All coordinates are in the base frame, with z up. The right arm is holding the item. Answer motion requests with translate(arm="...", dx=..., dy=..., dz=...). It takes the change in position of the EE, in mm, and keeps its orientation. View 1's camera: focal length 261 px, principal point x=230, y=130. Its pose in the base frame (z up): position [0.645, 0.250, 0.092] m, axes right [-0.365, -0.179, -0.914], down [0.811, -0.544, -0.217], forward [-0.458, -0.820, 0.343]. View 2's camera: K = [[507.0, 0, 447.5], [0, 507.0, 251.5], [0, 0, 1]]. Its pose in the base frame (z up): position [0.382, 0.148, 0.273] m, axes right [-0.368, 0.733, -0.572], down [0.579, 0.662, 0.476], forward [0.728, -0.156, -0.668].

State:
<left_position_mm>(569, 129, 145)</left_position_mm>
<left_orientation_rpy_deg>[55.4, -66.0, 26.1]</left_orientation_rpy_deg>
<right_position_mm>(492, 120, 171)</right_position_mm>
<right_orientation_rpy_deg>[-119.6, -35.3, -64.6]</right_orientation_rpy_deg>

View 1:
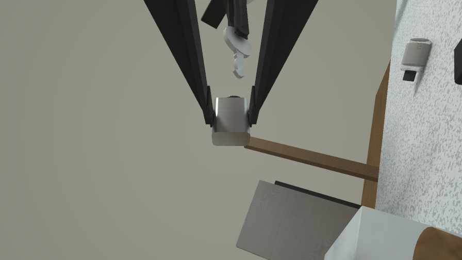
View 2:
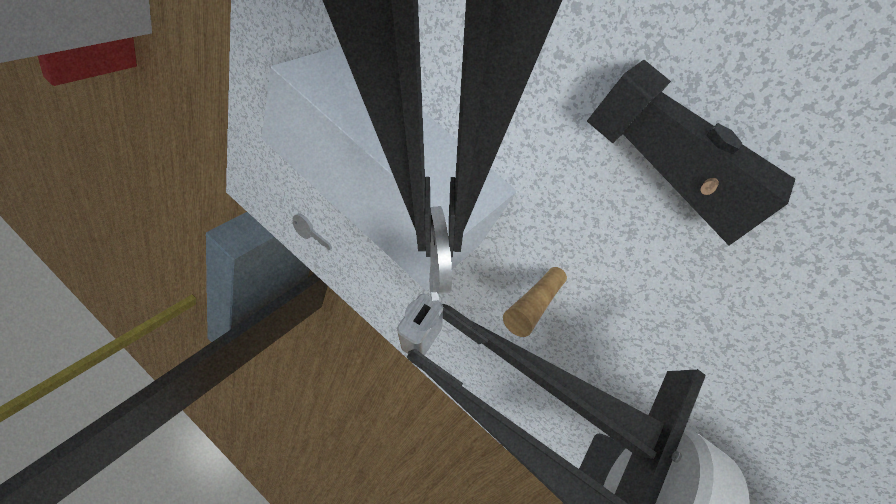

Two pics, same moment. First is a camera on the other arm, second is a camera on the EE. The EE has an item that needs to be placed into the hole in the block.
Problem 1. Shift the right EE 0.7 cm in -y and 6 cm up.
translate(arm="right", dx=0, dy=-7, dz=60)
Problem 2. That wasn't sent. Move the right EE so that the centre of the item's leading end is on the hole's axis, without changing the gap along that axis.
translate(arm="right", dx=2, dy=-3, dz=4)
